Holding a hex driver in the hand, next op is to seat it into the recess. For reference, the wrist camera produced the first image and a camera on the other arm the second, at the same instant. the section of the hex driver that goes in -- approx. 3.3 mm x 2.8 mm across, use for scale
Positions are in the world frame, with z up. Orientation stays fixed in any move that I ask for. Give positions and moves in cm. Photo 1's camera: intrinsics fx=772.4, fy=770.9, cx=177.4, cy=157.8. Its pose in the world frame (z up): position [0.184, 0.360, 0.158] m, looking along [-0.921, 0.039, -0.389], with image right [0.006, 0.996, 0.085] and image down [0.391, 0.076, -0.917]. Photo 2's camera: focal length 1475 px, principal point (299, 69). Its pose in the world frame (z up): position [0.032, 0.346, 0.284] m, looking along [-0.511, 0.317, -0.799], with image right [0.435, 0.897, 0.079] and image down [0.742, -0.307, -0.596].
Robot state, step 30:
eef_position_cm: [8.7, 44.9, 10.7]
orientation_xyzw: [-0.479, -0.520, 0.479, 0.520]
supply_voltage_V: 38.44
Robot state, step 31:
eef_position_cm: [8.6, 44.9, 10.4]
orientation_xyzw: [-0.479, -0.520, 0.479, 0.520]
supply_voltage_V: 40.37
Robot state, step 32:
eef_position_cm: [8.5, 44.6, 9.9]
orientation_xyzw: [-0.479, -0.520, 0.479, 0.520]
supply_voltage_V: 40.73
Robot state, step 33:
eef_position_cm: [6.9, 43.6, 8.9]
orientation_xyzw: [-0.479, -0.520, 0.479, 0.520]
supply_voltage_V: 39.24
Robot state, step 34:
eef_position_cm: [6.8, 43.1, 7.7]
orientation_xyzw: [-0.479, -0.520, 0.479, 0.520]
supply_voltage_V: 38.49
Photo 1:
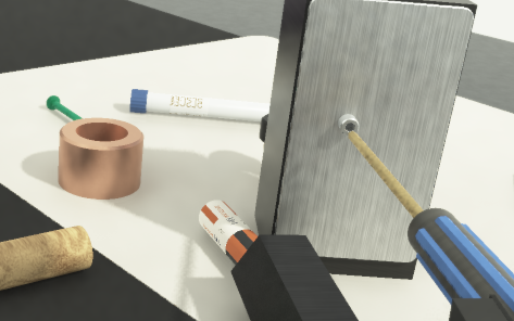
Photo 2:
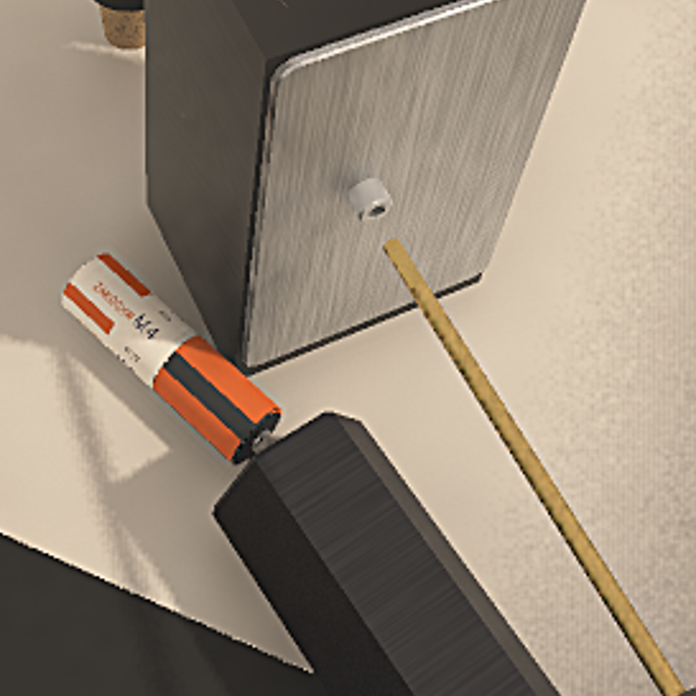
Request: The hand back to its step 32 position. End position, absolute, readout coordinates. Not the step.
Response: [8.5, 44.6, 9.9]
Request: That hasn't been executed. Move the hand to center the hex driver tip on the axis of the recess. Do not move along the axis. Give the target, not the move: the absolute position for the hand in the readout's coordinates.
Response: [6.8, 43.2, 7.8]
